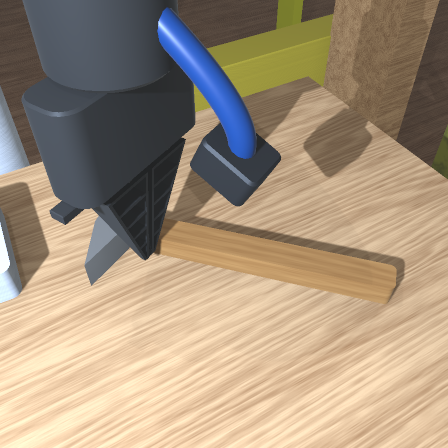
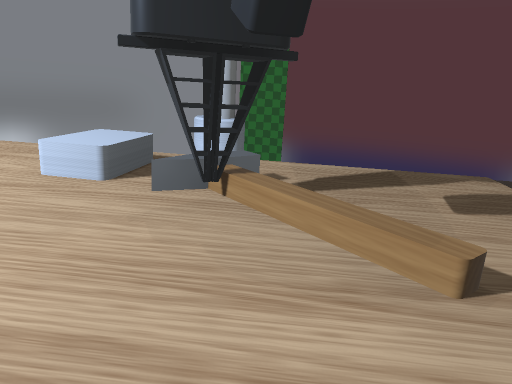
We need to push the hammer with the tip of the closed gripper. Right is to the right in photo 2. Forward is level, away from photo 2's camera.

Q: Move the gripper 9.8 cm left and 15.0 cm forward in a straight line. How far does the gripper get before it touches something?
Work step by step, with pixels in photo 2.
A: Path of the gripper's tip: (210, 181) to (133, 142)
Height above the table: 1.2 cm to 1.2 cm
After 2.1 cm, a finger hits the hammer at (186, 159).
Answer: About 2.1 cm
